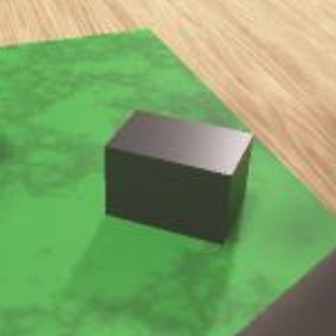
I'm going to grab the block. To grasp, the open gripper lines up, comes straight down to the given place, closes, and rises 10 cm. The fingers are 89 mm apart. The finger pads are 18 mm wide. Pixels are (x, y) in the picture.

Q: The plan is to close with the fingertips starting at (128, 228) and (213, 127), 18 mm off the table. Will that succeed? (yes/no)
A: yes
